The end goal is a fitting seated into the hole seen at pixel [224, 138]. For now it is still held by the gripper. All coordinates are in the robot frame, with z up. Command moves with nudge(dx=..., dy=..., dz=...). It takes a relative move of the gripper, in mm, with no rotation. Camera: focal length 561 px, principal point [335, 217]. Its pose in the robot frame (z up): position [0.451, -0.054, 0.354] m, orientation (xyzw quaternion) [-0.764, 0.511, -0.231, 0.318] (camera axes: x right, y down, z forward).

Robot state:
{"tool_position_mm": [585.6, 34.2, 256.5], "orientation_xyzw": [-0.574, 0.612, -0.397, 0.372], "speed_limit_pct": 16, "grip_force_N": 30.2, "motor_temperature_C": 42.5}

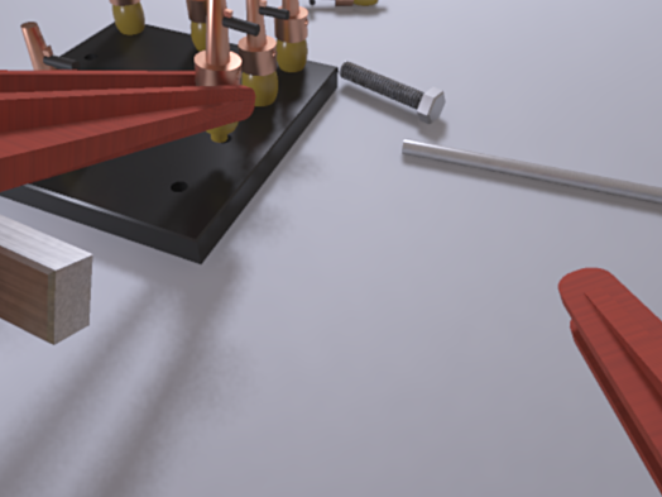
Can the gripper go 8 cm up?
nudge(dx=0.0, dy=0.0, dz=80.0)
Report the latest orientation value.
[-0.574, 0.612, -0.397, 0.372]
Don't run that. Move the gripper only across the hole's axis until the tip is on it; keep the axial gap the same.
nudge(dx=9.7, dy=4.7, dz=0.0)
